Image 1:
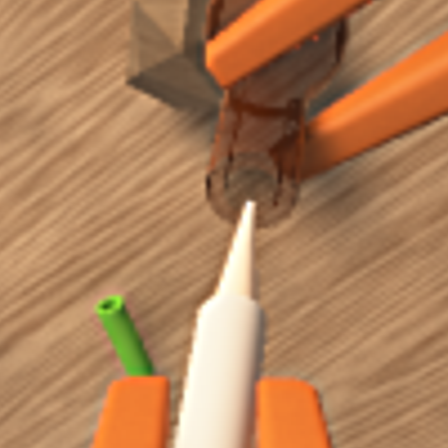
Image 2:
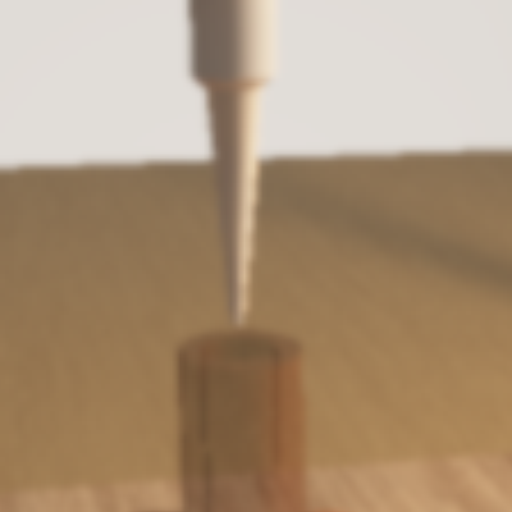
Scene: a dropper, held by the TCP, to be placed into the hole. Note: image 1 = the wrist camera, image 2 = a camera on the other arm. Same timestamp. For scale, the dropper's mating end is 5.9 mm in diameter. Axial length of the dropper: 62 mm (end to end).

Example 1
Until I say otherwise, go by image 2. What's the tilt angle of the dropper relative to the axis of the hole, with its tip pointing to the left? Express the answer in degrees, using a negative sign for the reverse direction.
0
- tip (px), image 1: (251, 204)
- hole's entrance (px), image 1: (251, 191)
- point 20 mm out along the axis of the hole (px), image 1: (238, 276)
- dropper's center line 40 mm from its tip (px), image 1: (221, 396)
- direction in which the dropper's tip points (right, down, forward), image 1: [0.13, -0.55, 0.83]
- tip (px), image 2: (236, 323)
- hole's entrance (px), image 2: (240, 348)
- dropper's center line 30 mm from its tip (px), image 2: (232, 37)
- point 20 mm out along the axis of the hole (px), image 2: (237, 163)
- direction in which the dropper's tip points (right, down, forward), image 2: [0.02, 0.96, 0.27]
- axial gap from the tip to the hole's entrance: 0.0028 m
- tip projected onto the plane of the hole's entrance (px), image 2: (237, 348)
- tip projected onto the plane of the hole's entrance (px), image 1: (252, 193)
